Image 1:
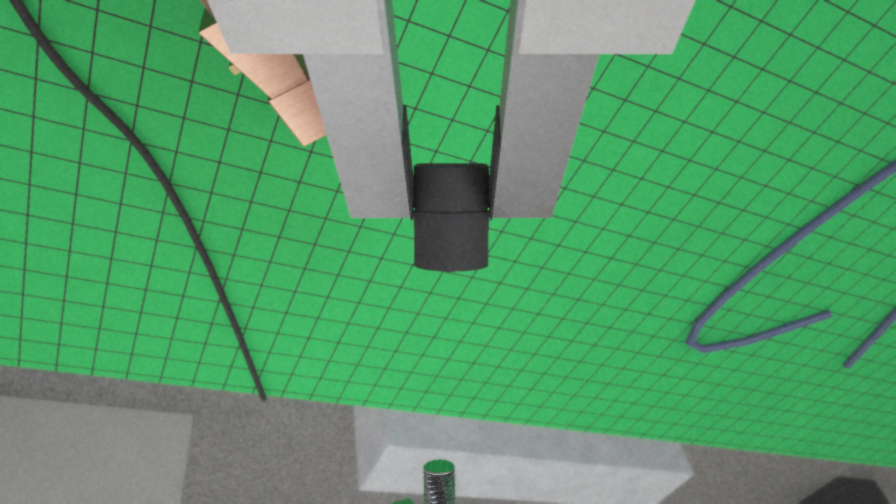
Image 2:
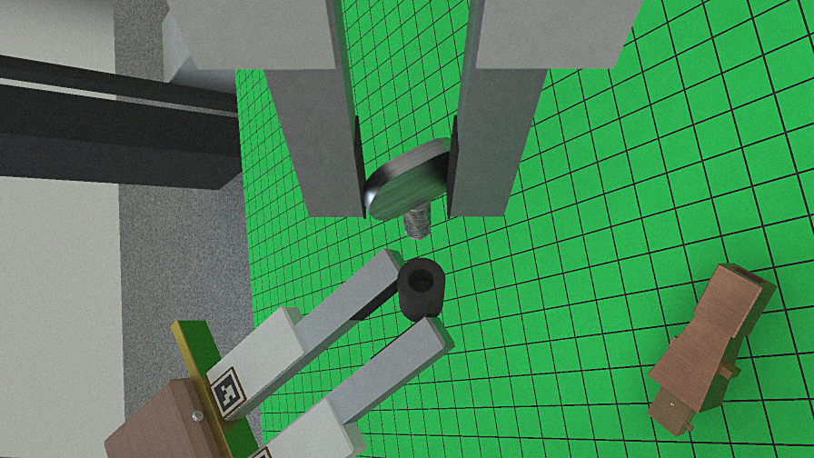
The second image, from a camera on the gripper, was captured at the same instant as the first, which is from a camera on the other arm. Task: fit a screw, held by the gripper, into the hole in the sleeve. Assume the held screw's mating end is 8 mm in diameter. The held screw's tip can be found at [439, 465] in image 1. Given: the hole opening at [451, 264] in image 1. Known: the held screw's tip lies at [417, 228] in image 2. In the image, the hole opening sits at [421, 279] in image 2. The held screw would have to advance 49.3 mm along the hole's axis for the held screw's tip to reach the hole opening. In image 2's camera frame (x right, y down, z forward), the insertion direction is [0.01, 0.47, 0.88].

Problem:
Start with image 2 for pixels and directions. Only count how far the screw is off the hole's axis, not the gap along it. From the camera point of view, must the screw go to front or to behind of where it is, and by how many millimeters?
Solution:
To behind, 4.1 mm

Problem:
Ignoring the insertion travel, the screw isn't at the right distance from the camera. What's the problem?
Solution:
It's too close to the camera.

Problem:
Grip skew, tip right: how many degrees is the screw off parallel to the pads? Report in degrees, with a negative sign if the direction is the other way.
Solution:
2

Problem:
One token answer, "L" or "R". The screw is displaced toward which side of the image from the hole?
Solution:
L

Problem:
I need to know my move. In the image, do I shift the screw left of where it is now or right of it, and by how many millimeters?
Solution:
Right of it, 1.2 mm

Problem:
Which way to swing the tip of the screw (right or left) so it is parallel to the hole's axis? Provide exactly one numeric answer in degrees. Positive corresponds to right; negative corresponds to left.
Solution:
-1
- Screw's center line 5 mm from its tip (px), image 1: [439, 485]
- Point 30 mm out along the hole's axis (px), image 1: [451, 385]
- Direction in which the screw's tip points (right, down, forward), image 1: [-0.02, -0.99, -0.13]
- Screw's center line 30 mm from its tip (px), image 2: [414, 172]
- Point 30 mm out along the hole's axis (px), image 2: [421, 244]
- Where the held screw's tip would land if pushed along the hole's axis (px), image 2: [417, 290]
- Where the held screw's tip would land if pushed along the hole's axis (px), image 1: [438, 267]

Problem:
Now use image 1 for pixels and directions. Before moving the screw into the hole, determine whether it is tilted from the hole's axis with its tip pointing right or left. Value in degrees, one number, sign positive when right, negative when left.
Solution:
-1
